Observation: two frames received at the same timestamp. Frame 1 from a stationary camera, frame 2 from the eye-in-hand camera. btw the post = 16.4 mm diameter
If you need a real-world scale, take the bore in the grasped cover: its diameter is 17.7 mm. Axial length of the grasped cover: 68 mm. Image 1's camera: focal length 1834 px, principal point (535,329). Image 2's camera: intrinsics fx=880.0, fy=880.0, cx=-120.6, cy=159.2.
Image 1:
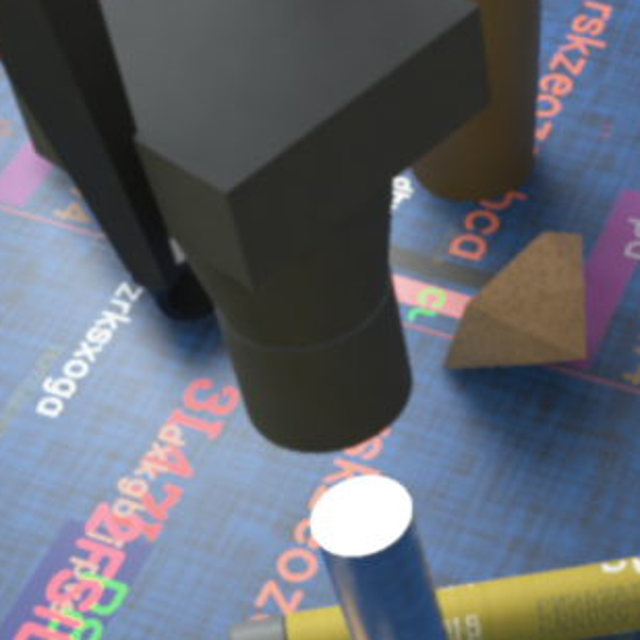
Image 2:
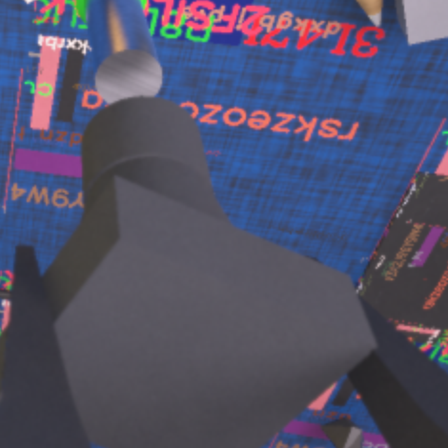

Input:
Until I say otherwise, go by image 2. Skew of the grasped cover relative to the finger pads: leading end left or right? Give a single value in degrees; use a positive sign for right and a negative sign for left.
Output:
+7

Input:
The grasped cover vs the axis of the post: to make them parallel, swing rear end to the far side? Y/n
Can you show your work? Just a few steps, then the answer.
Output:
Leading end at (139,144)
50 mm back along its center line: (160,300)
If it were straight, that would be at (170,286)
The difference has a component of 13.5 px to the far side
At about 4.43 px/mm, that's 13.5 / 4.43 = 3.0 mm
Its rear end leans asin(3.0 / 50) = 3° that way, so its leading end points to the near side
So: no

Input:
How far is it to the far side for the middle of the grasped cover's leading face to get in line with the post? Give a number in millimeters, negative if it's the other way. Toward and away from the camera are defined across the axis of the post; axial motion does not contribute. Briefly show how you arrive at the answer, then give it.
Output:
Image 2: leading end at (139,144), post at (128,79)
Image 1: leading end at (329,390), post at (361,515)
Let g be the gap along the axis, d the offset away from image 2's camera, and s the offset to the right in image 2
s ≈ -0.7 mm
In image 2 it looks 14.8 mm out along the axis: 0.45 g + 0.9 d = 14.8
In image 1 it looks 19.6 mm out along the axis: 0.68 g - 0.23 d + 0.7 s = 19.6
Solving: g = 30.0 mm, d = 1.4 mm
So: -1.4

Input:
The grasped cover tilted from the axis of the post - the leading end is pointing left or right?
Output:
right
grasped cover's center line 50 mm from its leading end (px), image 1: (266,139)
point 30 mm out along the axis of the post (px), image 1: (319,388)
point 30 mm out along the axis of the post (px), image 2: (141,137)
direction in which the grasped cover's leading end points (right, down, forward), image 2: [0.16, -0.57, 0.80]
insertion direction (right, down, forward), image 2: [0.14, -0.51, 0.85]
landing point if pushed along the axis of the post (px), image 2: (127,85)
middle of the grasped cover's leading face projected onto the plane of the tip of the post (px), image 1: (370,517)

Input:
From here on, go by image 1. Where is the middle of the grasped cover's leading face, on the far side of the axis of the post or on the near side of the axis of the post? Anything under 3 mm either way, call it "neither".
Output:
neither

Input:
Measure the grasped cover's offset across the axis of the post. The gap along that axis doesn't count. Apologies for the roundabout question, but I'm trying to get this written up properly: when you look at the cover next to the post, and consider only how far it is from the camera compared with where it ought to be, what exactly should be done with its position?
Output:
Move it farther from the camera
